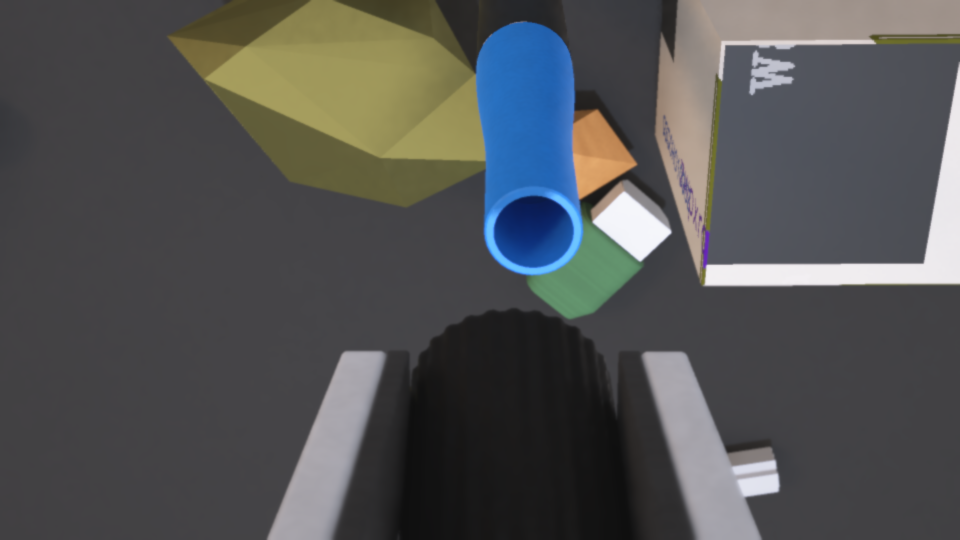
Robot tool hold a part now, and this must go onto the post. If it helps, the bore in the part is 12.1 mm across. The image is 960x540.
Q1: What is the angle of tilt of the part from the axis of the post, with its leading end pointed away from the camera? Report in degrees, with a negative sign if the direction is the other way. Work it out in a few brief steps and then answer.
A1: If it were straight, the part would be seen about 34° from end-on
It's seen about 39° from end-on
Its rear end leans 39 - 34 = 5° further from the camera, so its leading end points nearer to the camera
Final answer: -5

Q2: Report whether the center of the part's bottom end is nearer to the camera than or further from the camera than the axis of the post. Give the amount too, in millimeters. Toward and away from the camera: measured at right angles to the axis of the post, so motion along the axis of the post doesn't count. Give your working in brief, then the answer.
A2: Leading end at (510, 390), post at (533, 232)
Gap along the axis ≈ 33.2 mm
Pushed straight on, it lands at (507, 221)
Its miss has a component of 11.3 px nearer to the camera
Scale that way ≈ 8.2 px/mm
Offset = 11.3 / 8.2 = 1.4 mm
Final answer: 1.4 mm nearer

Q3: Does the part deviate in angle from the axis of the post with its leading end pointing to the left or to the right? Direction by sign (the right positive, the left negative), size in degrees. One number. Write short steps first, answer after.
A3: Leading end at (510, 390)
10 mm back along its center line: (513, 470)
If it were straight, that would be at (511, 461)
The difference has a component of 1.4 px to the right
At about 12.77 px/mm, that's 1.4 / 12.77 = 0.1 mm
Its rear end leans asin(0.1 / 10) = 1° that way, so its leading end points to the left
Final answer: -1

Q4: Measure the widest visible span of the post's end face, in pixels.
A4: 98

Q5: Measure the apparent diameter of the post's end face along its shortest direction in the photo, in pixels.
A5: 88

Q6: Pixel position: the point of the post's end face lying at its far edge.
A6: (535, 275)

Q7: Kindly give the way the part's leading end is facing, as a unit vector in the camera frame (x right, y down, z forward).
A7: [0.00, -0.54, 0.84]

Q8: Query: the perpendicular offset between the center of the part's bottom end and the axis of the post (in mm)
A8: 3.1
